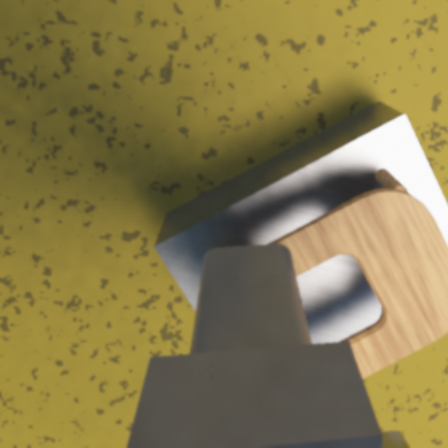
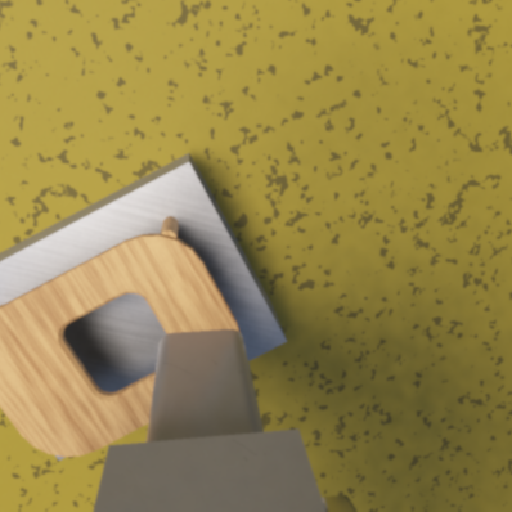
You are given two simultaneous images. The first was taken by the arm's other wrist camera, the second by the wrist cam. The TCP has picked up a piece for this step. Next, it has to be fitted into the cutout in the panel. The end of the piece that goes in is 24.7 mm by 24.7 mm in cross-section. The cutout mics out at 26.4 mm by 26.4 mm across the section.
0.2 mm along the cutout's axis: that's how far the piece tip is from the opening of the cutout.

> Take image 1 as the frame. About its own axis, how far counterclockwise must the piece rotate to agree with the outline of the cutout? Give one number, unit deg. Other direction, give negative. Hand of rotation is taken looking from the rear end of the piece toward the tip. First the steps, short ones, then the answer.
Across its tip, its midline runs from (204, 289) to (292, 283)
Matched to the cutout, that would run from (210, 306) to (287, 265)
So it's rolled about 26° clockwise
Answer: 26

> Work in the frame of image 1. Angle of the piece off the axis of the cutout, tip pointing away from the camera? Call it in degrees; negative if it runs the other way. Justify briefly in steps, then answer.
If it were straight, the piece would be seen about 30° from end-on
It's seen about 30° from end-on
Its rear end leans 30 - 30 = 0°
Answer: 0

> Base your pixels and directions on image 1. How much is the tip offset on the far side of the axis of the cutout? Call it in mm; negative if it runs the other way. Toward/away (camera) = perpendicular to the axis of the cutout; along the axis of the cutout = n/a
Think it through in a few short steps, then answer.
Image 1: tip at (248, 286), cutout at (330, 307)
Image 2: tip at (202, 369), cutout at (120, 347)
Let g be the gap along the axis, d the offset away from image 1's camera, and s the offset to the right in image 1
s ≈ -21.7 mm
In image 1 it looks -12.3 mm out along the axis: 0.56 g + 0.82 d + 0.11 s = -12.3
In image 2 it looks 0.7 mm out along the axis: 0.49 g - 0.77 d + 0.4 s = 0.7
Solving: g = 0.1 mm, d = -12.1 mm
Answer: -12.1
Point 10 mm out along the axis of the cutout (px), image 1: (337, 328)
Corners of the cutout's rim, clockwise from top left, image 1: (269, 293), (351, 250), (389, 321), (310, 363)
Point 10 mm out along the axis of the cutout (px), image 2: (114, 366)
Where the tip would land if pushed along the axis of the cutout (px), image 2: (202, 369)
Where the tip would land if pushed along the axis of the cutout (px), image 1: (248, 285)
